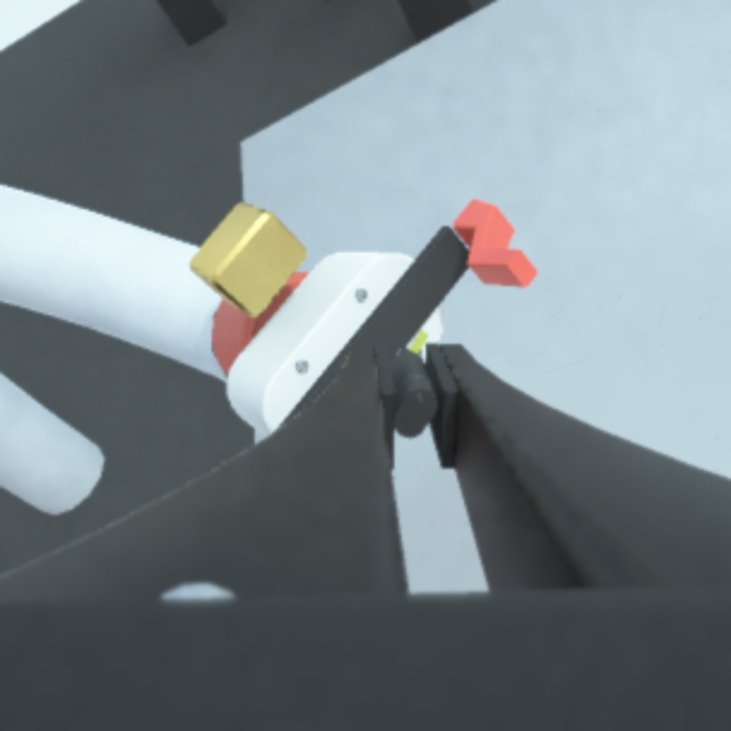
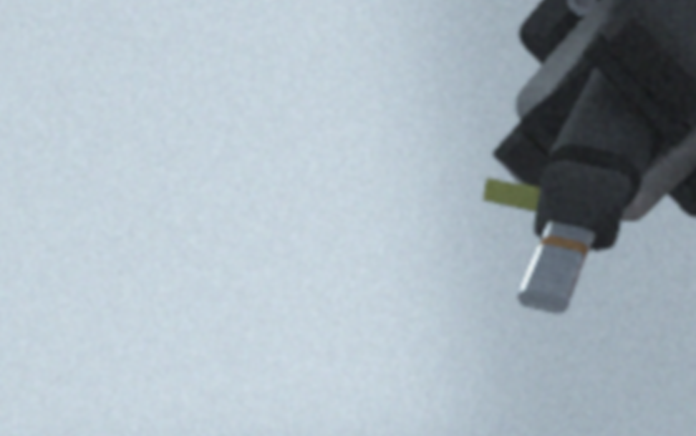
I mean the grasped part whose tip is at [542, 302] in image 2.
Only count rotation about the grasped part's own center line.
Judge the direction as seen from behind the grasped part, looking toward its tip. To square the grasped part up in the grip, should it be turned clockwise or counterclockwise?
counterclockwise

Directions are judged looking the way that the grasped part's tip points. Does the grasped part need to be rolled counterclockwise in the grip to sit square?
yes

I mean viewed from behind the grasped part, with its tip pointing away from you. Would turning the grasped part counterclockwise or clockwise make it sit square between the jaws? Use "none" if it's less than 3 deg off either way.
counterclockwise

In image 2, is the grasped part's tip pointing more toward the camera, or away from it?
toward
